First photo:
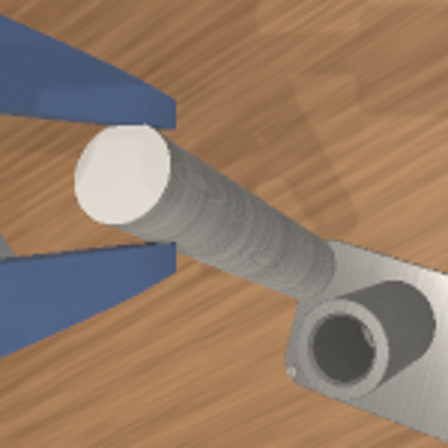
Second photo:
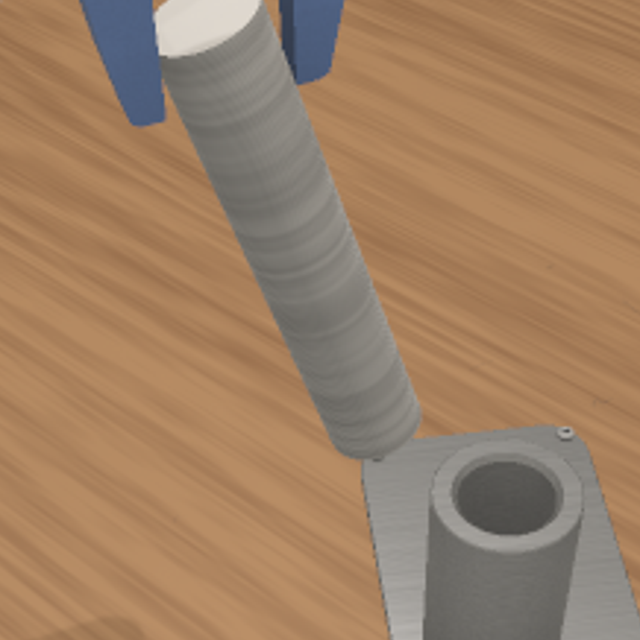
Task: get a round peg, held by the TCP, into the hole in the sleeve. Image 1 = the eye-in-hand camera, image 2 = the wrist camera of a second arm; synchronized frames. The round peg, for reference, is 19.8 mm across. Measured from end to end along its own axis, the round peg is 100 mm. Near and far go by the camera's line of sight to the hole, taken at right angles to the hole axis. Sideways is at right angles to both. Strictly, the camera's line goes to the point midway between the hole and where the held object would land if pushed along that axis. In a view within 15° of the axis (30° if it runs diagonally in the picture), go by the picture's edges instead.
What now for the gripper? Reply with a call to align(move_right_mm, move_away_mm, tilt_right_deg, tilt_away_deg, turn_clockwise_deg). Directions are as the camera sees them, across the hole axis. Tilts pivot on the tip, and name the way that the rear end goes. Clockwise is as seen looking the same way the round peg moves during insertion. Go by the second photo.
align(29.5, 12.3, 16, 3, 0)

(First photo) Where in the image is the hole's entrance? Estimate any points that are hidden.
(340, 349)

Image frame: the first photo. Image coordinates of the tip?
(304, 266)

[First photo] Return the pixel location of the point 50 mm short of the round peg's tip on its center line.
(235, 230)

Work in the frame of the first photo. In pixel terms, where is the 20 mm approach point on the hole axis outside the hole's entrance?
(316, 361)

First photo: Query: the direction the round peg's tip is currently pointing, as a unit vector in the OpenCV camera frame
[0.24, 0.27, 0.93]

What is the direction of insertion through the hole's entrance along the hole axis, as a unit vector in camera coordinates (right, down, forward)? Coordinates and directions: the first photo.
[0.33, 0.00, 0.94]

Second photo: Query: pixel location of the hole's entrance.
(507, 493)

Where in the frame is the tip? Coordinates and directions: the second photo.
(375, 423)

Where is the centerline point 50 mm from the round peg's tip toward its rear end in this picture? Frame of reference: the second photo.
(300, 247)

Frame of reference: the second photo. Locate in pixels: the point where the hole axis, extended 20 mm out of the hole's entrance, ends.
(514, 433)

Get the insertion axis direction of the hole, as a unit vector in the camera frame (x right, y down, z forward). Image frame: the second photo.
[0.07, 0.60, 0.80]

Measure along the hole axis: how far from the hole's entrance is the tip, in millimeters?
33.8 mm

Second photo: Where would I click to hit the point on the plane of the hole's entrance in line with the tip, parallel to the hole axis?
(374, 527)

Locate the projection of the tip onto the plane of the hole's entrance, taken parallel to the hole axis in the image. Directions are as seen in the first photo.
(347, 257)
